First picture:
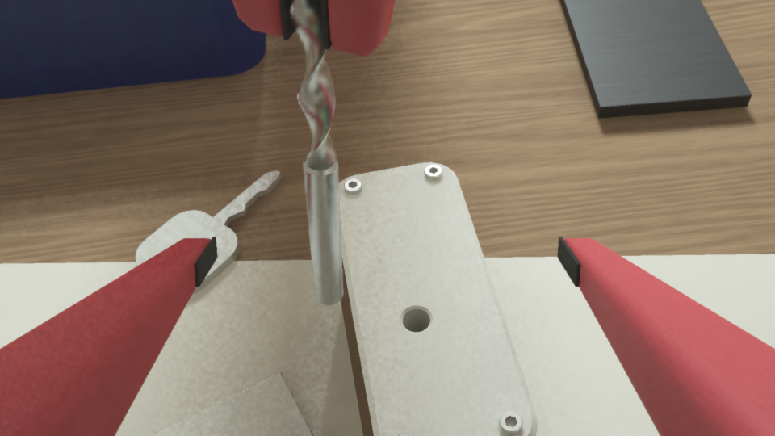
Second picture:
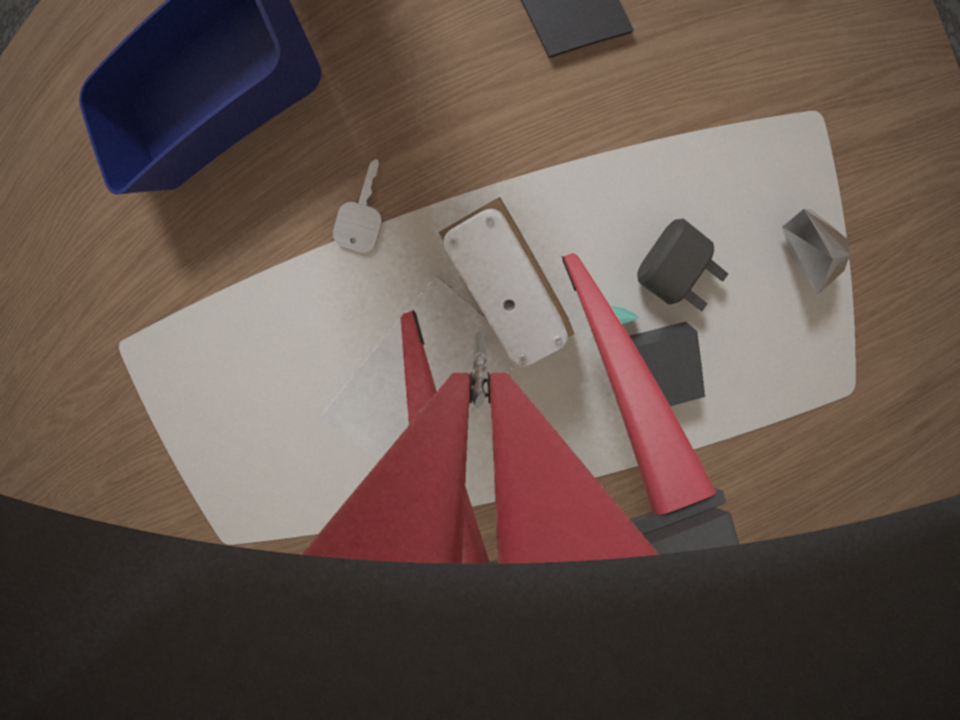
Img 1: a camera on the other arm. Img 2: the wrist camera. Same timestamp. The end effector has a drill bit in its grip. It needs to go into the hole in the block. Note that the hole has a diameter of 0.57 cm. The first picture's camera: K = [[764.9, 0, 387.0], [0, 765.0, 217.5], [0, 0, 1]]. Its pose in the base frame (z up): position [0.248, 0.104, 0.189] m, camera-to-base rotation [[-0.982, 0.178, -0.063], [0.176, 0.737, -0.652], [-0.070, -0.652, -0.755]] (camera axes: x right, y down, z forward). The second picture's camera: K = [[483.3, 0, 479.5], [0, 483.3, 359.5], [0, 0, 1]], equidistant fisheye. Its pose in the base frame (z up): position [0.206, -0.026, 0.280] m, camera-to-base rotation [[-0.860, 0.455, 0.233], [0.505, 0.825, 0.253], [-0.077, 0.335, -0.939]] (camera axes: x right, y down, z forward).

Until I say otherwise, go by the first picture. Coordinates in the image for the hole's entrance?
[416, 319]

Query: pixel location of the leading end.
[329, 294]

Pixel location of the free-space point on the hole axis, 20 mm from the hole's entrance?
[411, 259]

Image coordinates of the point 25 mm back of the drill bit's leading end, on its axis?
[323, 202]

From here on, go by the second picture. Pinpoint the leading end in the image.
[480, 337]

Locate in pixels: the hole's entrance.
[509, 305]

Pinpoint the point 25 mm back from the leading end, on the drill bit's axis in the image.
[480, 352]

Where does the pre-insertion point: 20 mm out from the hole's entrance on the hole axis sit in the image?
[508, 316]

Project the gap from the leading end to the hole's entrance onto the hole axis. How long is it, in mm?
17.7 mm

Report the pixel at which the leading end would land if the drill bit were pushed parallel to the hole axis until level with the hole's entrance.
[482, 326]

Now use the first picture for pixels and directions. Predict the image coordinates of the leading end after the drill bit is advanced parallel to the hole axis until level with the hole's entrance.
[340, 345]

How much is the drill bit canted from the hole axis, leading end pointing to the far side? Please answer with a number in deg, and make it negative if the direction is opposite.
0

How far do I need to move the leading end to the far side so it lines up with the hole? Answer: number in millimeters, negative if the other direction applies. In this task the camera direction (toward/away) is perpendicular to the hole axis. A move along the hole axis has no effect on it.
3.5

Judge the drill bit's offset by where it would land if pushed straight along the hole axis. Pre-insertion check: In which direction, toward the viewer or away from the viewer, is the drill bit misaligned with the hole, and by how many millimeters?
Toward the viewer, 3.5 mm

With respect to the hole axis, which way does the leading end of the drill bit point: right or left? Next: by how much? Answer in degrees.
5 degrees left

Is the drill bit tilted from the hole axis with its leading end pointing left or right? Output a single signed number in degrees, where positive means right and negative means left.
-5

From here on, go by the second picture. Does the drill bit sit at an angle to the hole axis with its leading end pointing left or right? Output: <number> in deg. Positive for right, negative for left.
-4

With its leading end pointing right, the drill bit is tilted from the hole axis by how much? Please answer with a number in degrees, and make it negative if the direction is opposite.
-4

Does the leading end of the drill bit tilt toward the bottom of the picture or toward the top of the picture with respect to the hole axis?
Down
